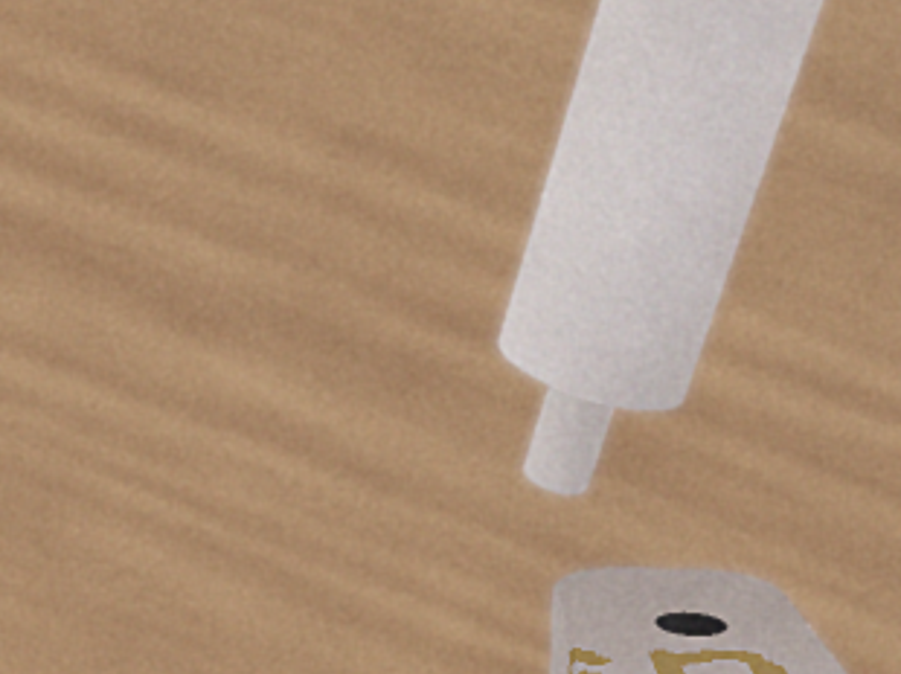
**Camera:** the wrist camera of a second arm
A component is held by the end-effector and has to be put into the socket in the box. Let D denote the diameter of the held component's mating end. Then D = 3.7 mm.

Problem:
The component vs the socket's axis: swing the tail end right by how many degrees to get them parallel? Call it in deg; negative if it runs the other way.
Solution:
-15.7
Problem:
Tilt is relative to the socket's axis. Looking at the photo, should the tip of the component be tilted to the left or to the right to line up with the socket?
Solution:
To the right.
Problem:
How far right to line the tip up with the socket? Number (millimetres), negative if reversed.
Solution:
7.6
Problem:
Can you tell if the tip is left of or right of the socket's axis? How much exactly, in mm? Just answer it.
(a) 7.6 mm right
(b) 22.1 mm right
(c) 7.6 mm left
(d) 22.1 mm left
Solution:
c
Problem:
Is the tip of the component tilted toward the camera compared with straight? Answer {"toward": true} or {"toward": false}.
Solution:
{"toward": false}
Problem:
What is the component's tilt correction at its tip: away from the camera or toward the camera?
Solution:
The tip needs 9.3° toward the camera.
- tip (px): (554, 479)
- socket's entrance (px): (691, 624)
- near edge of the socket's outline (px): (692, 636)
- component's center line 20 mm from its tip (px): (667, 132)
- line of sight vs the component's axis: 67.2°
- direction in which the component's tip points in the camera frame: [-0.26, 0.92, 0.31]
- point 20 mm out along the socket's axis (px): (704, 259)
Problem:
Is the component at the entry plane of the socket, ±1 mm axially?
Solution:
no
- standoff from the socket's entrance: 7.7 mm
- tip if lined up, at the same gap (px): (696, 486)
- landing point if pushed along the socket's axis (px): (551, 615)
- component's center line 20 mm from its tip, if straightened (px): (563, 111)
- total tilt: 18.2°
